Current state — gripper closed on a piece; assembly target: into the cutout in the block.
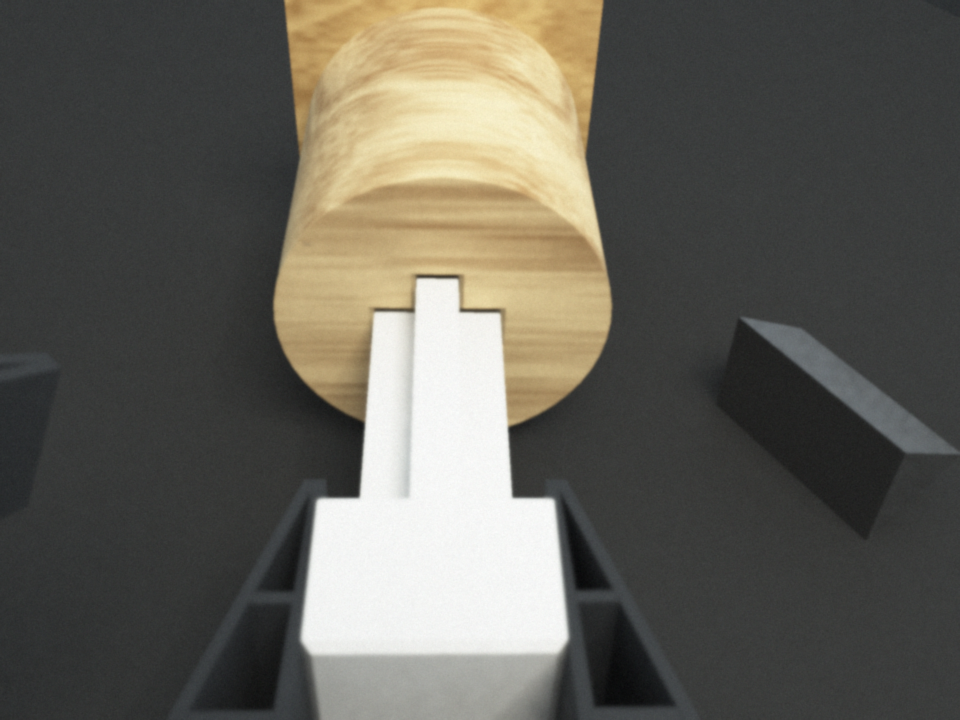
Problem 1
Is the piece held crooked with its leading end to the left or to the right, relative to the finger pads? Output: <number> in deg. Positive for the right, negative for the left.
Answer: 0
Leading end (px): [437, 328]
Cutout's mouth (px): [437, 327]
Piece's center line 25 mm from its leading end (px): [436, 440]
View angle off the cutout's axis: 41 degrees
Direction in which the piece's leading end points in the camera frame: [-0.03, -0.67, 0.74]
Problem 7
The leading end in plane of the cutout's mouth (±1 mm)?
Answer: Yes
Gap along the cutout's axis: 0 mm
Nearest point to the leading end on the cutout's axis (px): [437, 328]
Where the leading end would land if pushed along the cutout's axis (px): [437, 327]
